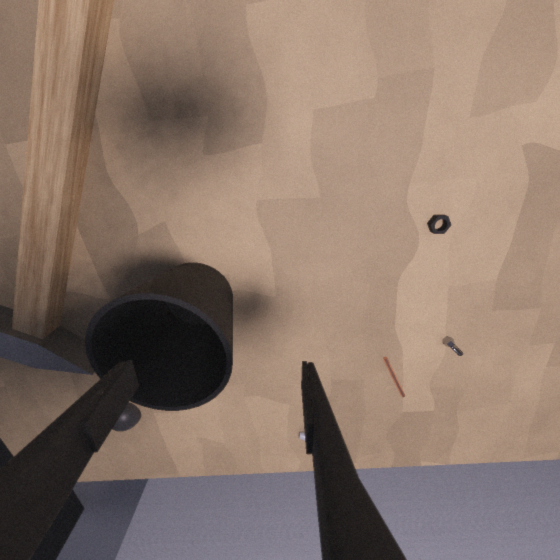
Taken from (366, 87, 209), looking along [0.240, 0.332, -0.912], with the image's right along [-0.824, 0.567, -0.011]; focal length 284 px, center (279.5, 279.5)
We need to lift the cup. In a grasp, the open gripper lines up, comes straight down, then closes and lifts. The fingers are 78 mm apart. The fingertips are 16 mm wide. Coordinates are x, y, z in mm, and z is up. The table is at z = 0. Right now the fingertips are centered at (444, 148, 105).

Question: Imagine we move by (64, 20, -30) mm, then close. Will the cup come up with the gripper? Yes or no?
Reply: No

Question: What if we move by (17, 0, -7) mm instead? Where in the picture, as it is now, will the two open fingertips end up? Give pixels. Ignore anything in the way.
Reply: (119, 376) and (272, 377)

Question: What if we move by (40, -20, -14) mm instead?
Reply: (67, 361) and (215, 362)

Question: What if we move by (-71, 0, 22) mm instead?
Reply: (251, 327) and (481, 327)

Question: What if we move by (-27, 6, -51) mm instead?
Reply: (213, 301) and (339, 301)

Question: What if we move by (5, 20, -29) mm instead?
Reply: (177, 363) and (309, 363)

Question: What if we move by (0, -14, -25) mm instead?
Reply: (138, 322) and (284, 322)

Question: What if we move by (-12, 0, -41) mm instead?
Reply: (183, 314) and (314, 315)
